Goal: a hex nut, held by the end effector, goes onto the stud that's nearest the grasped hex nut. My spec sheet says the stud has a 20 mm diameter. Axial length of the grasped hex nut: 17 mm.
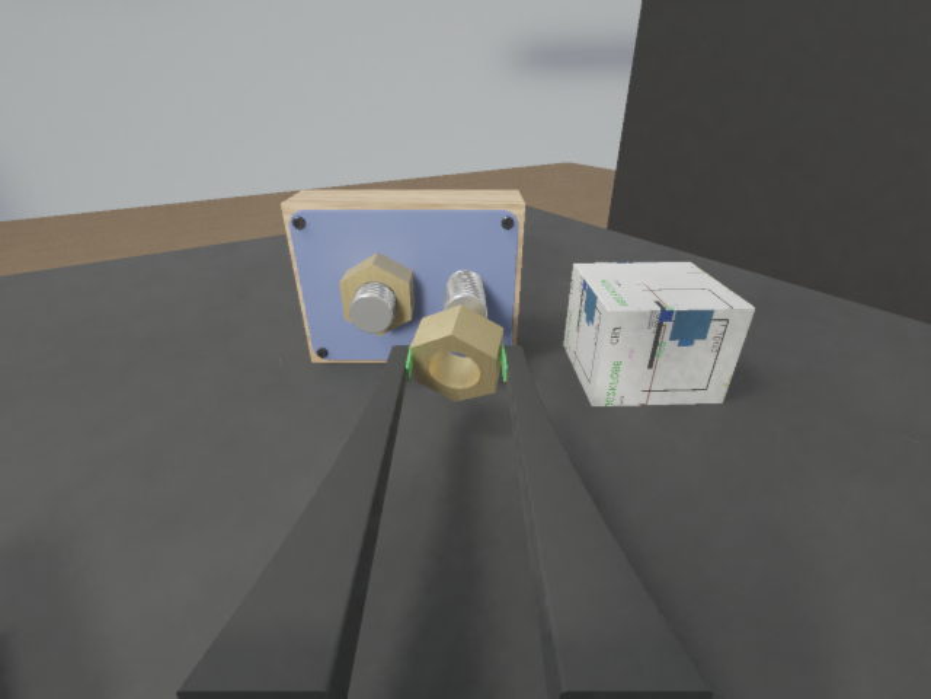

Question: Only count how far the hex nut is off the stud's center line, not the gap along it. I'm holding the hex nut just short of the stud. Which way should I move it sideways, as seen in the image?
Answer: Right.
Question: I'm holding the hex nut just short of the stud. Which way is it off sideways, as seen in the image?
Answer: Left.
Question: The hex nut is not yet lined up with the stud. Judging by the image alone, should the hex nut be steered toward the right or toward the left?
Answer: Toward the right
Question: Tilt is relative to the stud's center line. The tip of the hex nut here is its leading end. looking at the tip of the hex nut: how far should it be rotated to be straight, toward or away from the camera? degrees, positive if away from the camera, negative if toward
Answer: +15°
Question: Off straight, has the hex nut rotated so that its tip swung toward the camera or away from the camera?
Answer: Toward the camera
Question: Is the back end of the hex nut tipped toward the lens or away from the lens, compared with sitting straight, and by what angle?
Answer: Away from the lens, 15°
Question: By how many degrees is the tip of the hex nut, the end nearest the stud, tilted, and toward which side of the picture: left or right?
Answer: 12° to the right
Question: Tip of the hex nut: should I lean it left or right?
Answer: Left.
